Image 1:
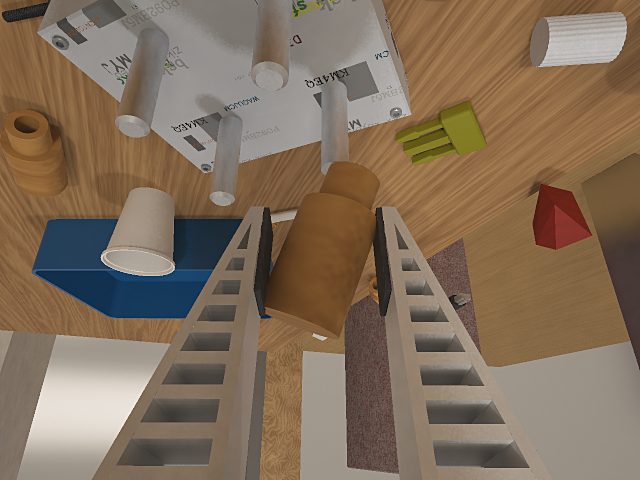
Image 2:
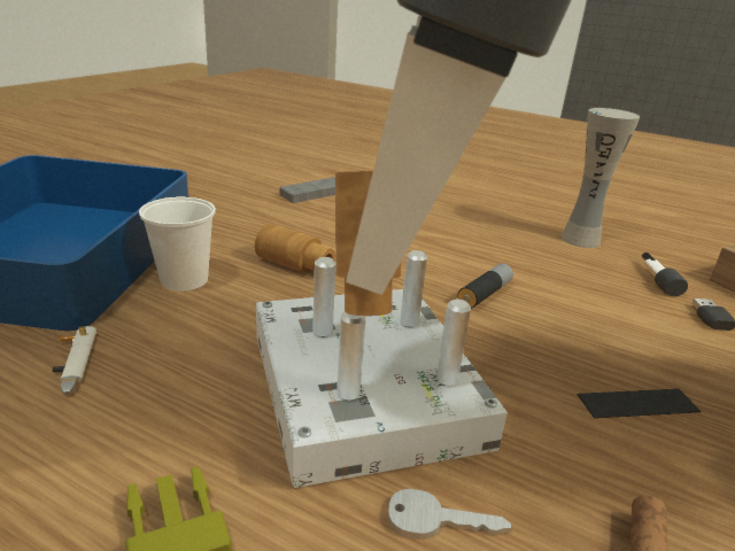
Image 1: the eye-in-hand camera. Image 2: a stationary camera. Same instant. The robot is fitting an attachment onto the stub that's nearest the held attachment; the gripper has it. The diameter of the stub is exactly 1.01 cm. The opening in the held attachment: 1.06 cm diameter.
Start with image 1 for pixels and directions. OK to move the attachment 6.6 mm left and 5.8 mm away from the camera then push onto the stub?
Not yet. Swing the attachment's tail end 20.6° right and 4.8° toward the camera, pivoting on its leading end. Then make that move, and push it straight on.
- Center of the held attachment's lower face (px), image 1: (354, 176)
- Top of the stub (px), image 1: (335, 173)
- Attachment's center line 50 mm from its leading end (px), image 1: (300, 315)
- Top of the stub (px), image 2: (353, 314)
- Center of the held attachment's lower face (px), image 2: (368, 311)
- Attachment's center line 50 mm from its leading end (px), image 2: (368, 179)
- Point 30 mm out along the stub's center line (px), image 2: (358, 246)
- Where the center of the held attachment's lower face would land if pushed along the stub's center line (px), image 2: (367, 324)
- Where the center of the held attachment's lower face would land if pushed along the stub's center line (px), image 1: (353, 162)
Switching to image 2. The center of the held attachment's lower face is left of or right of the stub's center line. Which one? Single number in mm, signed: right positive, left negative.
+5.6
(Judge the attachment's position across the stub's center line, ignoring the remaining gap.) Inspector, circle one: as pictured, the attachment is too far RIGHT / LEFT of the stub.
Right
